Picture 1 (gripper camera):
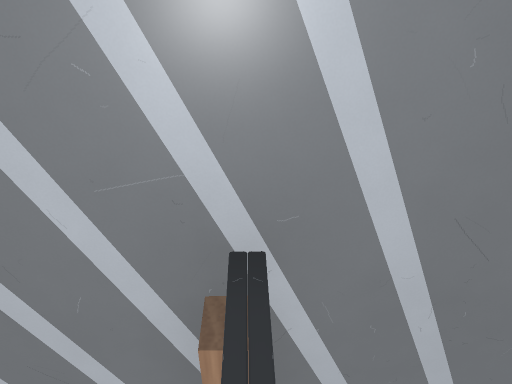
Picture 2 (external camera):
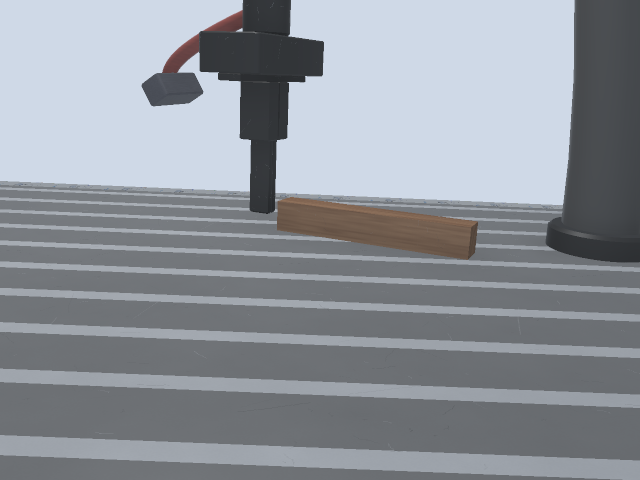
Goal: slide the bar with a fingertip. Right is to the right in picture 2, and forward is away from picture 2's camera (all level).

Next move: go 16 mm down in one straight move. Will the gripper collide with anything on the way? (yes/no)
yes
